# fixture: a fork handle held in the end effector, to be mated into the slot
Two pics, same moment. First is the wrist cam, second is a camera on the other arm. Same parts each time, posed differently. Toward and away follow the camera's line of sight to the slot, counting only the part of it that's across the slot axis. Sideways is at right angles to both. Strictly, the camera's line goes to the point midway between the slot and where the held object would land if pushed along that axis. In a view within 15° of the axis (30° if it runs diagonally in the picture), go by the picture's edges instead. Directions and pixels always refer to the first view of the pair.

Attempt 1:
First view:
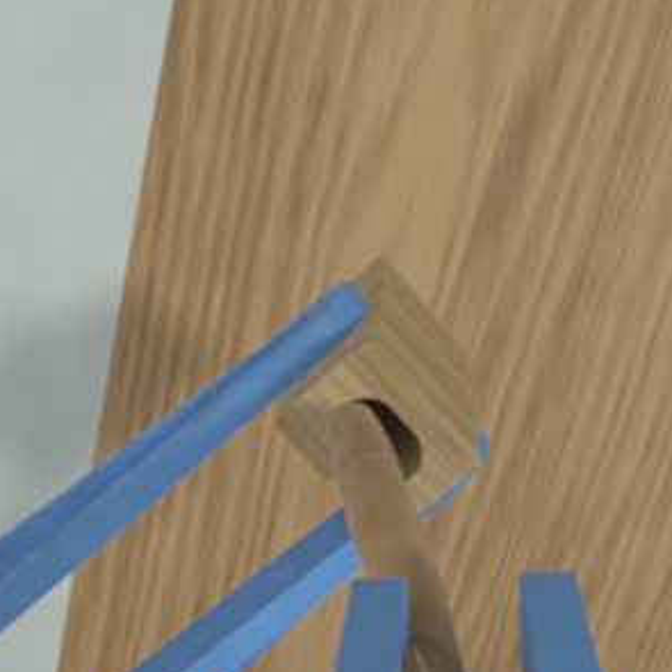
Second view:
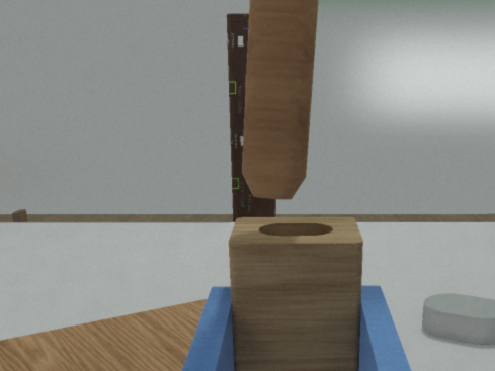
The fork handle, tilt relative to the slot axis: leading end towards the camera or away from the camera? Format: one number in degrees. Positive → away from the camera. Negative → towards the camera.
2
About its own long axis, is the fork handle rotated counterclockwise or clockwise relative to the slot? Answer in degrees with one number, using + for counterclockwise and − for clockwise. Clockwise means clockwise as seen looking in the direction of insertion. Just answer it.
-12
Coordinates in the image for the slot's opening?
x=378, y=442
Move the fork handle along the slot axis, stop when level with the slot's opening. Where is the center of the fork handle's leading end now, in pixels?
x=358, y=420
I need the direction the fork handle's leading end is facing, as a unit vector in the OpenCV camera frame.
[-0.16, -0.42, 0.90]

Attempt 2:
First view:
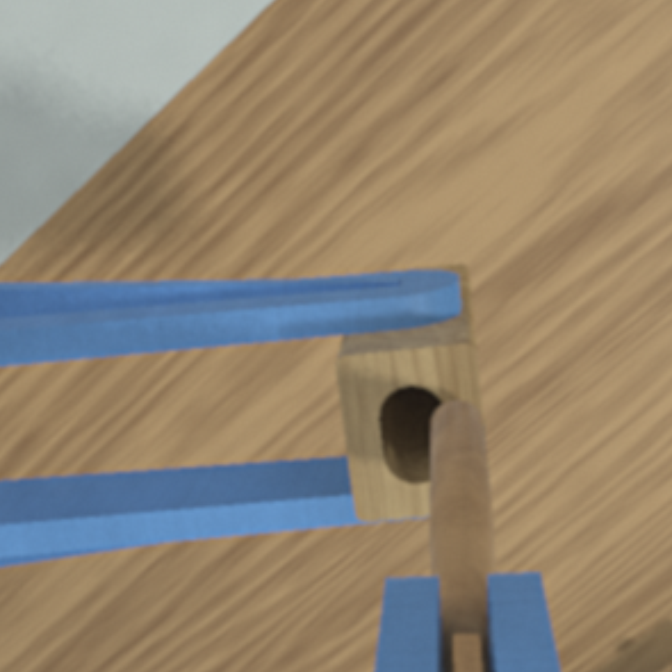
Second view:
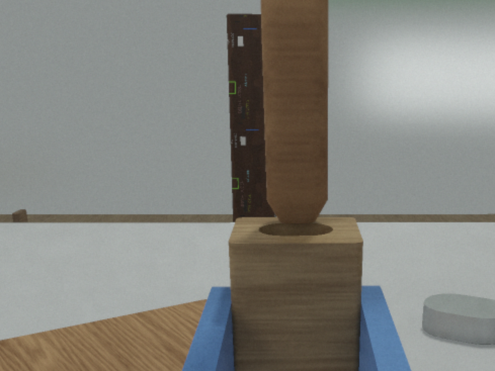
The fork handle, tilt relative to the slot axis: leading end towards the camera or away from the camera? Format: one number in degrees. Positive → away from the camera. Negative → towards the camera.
1
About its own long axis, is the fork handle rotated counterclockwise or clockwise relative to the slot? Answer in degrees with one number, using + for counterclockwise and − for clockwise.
-4
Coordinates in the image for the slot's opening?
x=414, y=435
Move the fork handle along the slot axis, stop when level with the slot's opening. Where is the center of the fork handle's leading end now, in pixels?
x=458, y=433
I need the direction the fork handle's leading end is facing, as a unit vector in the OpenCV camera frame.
[-0.01, -0.42, 0.91]

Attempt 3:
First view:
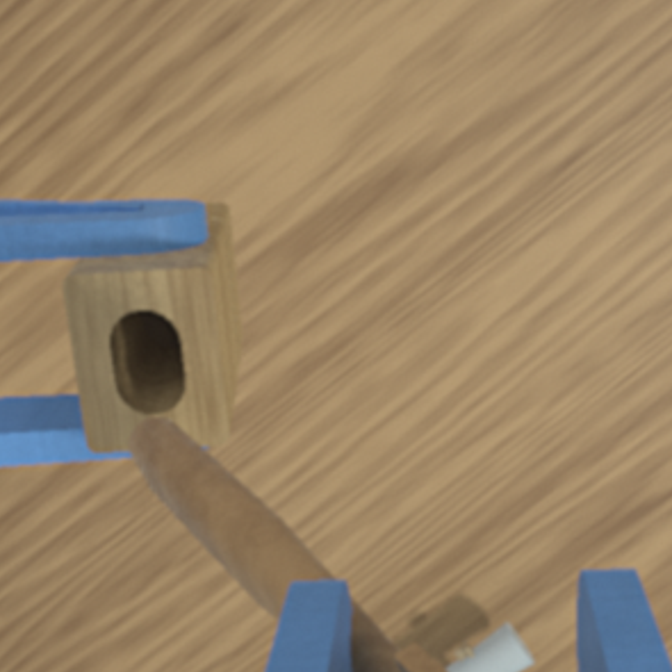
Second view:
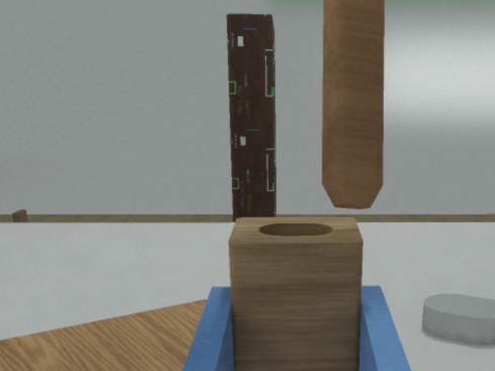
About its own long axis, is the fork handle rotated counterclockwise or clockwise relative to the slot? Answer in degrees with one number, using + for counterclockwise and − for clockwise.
21
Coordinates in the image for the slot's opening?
x=148, y=362
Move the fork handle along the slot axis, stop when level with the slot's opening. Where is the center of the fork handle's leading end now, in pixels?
x=158, y=439
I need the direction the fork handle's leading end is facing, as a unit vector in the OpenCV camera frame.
[-0.45, -0.38, 0.81]

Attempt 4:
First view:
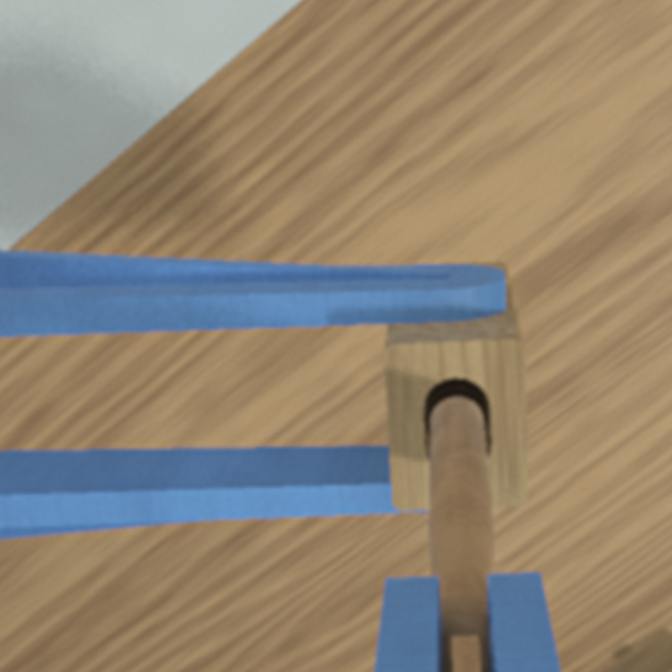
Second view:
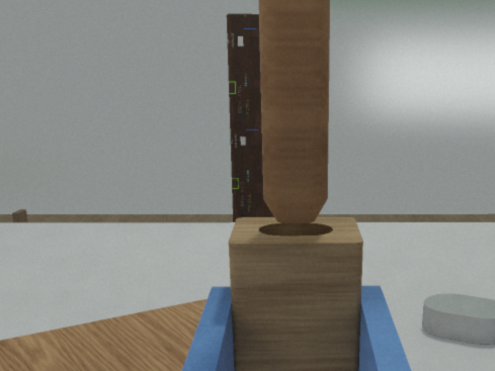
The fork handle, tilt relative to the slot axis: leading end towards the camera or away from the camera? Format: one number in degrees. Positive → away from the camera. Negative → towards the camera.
0
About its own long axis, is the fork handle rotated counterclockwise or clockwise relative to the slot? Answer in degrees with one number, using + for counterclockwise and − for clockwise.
0
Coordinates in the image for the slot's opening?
x=457, y=427
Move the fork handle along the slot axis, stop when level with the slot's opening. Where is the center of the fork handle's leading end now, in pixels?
x=457, y=427
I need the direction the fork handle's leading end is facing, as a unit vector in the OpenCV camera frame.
[-0.01, -0.42, 0.91]

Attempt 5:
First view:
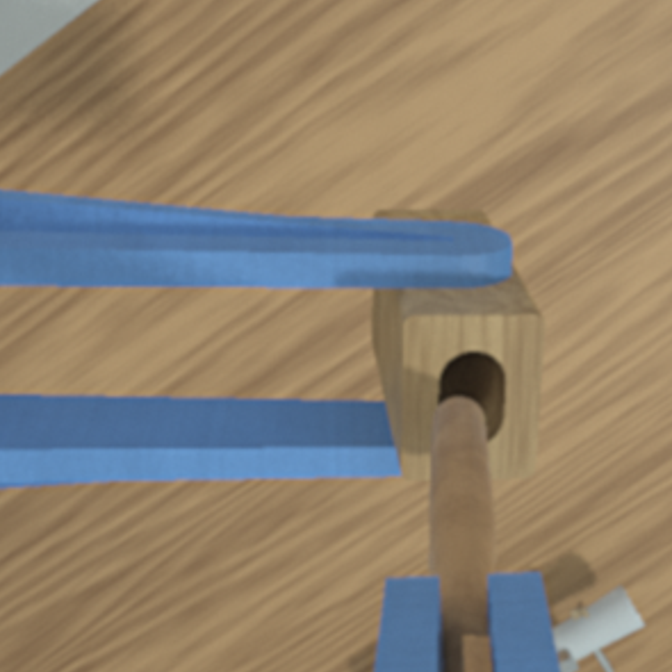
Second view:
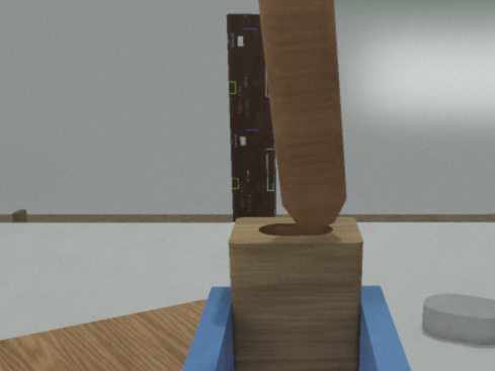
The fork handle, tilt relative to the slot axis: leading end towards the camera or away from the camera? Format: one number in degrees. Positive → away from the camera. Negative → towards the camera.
7
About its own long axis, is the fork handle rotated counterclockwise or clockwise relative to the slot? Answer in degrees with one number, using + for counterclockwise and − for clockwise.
-1
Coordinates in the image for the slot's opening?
x=471, y=400
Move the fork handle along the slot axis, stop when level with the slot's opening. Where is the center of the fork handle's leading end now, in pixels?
x=455, y=425
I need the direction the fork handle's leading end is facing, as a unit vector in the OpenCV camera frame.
[-0.01, -0.42, 0.91]
